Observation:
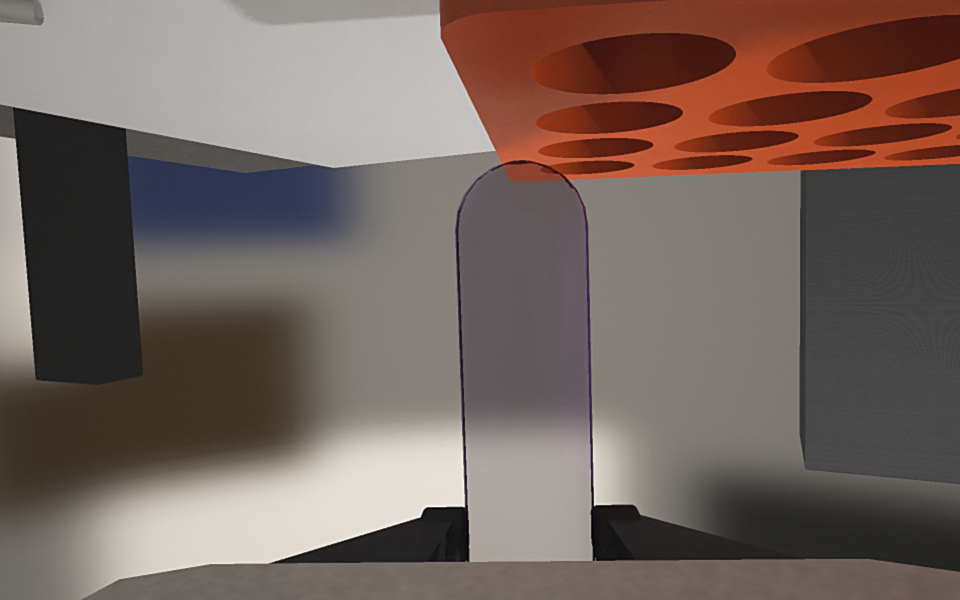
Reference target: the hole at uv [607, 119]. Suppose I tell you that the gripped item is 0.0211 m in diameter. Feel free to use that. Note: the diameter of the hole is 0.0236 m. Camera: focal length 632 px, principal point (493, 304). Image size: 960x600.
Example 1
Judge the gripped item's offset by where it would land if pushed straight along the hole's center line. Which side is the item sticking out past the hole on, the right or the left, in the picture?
left
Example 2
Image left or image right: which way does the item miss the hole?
Image left
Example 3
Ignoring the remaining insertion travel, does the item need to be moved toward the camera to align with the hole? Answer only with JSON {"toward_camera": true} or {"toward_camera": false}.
{"toward_camera": false}
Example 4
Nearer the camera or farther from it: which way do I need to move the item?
Farther from it.
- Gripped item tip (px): (519, 162)
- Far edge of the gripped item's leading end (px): (520, 164)
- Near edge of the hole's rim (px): (612, 102)
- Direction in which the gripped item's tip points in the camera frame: [-0.03, -1.00, -0.07]
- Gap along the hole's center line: 7 mm
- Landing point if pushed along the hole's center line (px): (518, 117)
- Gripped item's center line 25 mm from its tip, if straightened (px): (523, 319)
